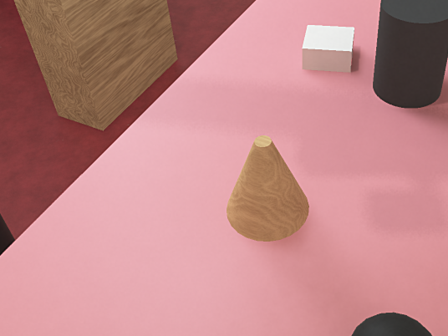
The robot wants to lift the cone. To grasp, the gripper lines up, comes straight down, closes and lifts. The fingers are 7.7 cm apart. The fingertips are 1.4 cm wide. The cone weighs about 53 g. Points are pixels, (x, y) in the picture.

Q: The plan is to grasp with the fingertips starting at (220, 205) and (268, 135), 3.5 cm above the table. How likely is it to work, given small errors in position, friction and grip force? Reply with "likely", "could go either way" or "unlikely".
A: could go either way
